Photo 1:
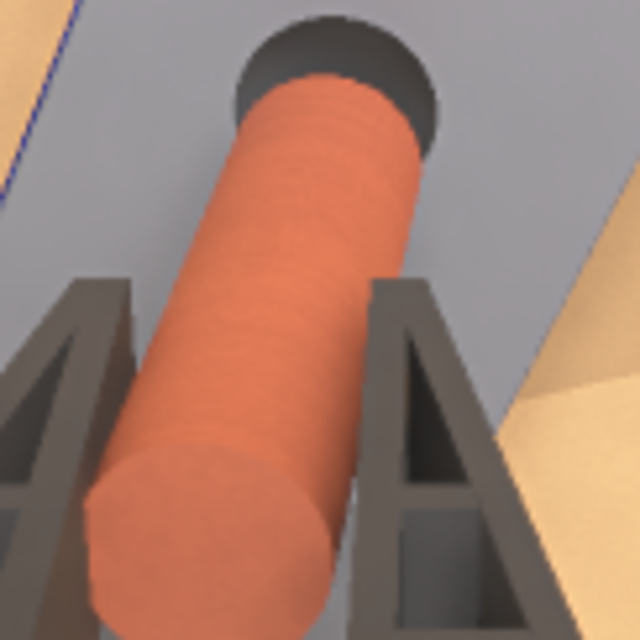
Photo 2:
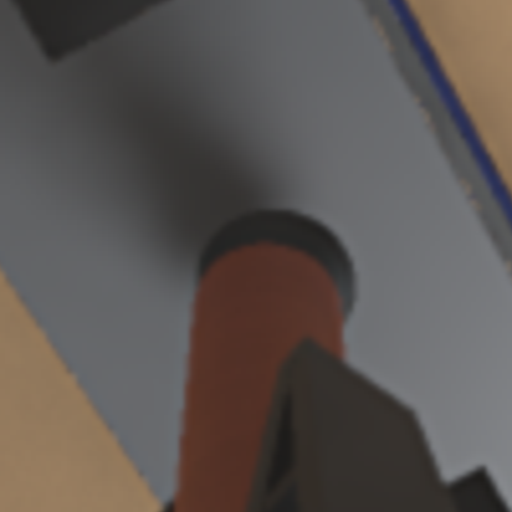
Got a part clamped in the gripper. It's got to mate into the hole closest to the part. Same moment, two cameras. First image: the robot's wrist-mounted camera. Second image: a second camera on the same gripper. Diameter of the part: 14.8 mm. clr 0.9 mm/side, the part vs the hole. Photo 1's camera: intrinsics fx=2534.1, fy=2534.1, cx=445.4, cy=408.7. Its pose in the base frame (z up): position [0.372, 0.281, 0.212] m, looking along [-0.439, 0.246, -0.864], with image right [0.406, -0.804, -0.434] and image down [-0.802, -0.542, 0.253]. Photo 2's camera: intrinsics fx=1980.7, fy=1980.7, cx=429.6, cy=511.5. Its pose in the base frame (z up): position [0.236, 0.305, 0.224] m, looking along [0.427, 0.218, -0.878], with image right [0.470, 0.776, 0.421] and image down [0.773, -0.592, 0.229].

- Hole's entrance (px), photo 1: (335, 113)
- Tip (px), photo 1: (326, 166)
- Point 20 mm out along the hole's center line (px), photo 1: (316, 212)
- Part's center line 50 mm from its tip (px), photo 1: (231, 467)
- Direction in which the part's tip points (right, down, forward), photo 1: [0.07, -0.45, 0.89]
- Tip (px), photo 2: (267, 314)
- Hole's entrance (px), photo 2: (276, 285)
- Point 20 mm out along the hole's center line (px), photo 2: (269, 362)
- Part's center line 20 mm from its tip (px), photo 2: (267, 394)
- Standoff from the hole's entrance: 9 mm
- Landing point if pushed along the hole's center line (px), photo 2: (270, 280)
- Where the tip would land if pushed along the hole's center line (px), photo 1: (335, 122)
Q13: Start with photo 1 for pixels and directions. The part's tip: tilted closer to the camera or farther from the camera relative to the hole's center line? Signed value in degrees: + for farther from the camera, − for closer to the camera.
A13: 1
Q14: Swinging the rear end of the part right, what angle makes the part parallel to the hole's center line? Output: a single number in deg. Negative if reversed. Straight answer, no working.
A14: 2
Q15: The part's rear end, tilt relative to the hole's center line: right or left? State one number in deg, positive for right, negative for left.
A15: -2
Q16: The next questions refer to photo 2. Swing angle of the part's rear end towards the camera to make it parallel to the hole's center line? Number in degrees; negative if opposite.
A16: -1
